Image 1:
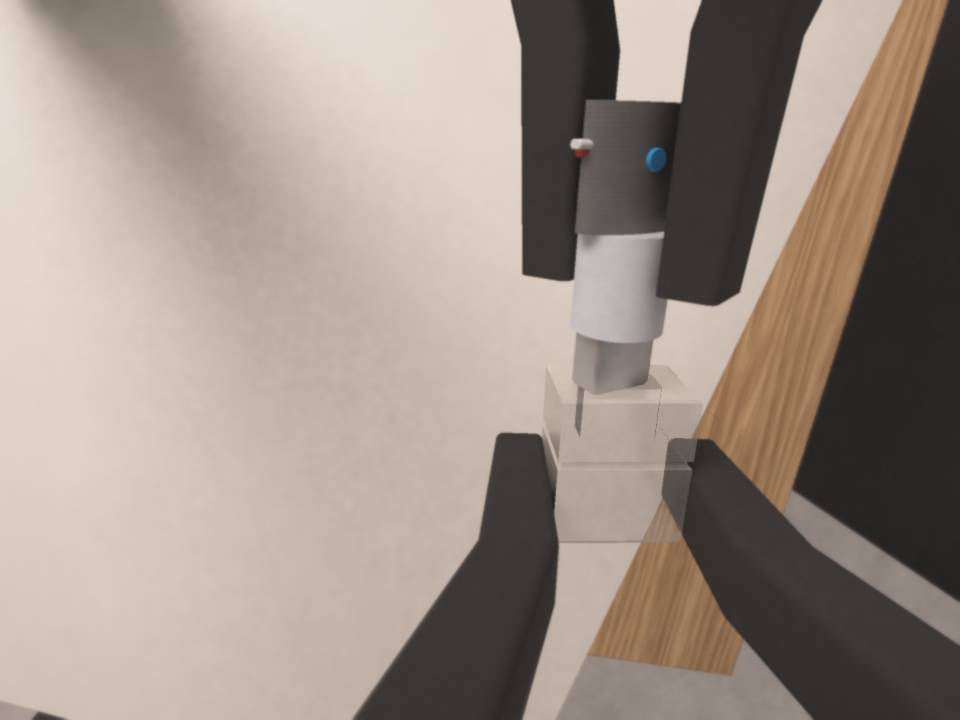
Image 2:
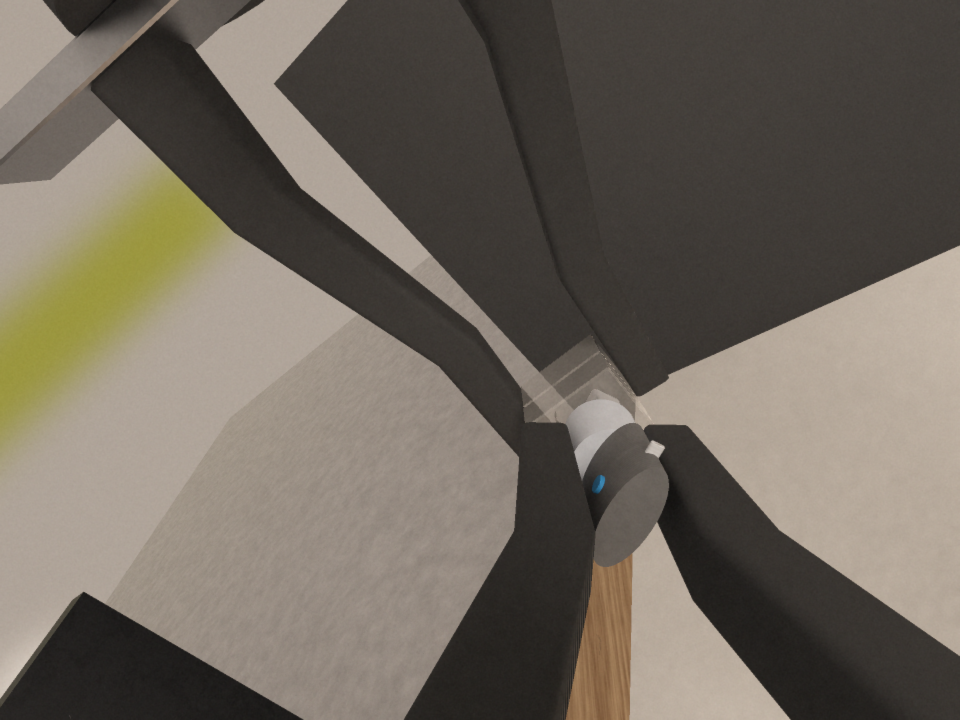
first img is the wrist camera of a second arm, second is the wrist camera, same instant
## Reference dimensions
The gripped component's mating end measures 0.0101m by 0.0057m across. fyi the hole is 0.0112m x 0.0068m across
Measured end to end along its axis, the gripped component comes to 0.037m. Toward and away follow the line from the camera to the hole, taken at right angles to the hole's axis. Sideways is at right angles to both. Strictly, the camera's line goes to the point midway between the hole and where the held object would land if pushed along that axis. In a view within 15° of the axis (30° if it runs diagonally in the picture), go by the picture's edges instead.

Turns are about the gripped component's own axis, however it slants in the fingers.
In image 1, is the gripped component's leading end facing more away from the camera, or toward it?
Away
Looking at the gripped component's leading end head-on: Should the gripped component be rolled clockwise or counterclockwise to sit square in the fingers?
Clockwise
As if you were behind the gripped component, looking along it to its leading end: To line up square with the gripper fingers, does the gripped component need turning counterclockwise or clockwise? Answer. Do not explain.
Counterclockwise
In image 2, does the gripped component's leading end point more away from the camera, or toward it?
Away
